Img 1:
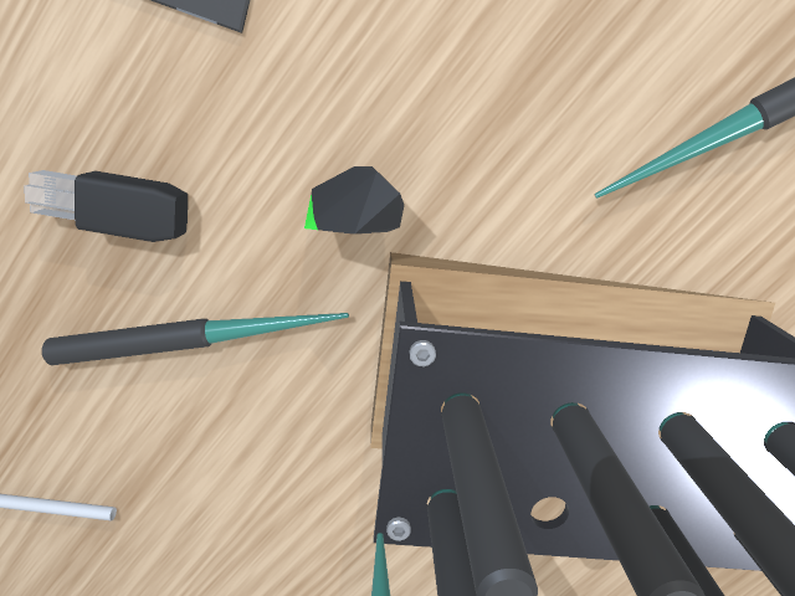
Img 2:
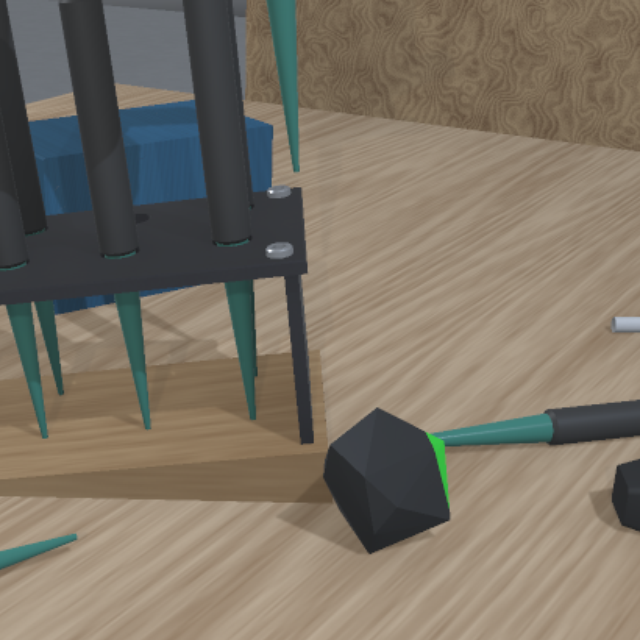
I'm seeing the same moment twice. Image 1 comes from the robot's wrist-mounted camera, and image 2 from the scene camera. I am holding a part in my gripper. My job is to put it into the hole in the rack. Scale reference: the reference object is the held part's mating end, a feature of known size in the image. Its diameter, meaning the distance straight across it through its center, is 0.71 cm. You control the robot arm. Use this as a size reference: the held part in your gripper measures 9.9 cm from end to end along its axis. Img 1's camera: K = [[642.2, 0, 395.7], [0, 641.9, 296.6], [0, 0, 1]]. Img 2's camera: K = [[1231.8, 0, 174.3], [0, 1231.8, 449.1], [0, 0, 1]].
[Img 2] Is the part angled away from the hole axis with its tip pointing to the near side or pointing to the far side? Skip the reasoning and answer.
Far side

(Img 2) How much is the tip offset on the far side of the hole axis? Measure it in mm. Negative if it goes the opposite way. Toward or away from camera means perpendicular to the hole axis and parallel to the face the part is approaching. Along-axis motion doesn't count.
2.4

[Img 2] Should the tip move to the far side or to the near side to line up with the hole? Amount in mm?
Near side, 2.4 mm

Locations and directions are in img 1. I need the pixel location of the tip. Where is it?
(380, 535)

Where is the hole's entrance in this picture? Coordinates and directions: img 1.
(550, 513)

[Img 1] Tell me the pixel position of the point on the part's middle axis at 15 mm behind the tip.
(380, 582)

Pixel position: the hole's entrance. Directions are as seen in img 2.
(131, 219)

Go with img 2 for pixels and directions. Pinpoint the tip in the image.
(296, 171)

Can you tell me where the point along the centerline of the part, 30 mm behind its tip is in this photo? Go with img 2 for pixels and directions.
(284, 43)

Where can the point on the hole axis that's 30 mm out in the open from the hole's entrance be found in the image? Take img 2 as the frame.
(112, 93)

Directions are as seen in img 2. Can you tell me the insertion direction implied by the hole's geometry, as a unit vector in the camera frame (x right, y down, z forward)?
[0.13, 0.89, 0.44]

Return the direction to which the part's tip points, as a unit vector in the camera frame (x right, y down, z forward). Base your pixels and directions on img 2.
[0.13, 0.87, 0.48]

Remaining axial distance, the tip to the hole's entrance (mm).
5.5 mm

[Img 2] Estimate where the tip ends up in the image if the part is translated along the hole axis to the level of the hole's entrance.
(298, 194)

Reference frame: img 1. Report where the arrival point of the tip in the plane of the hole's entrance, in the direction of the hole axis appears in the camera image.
(380, 520)
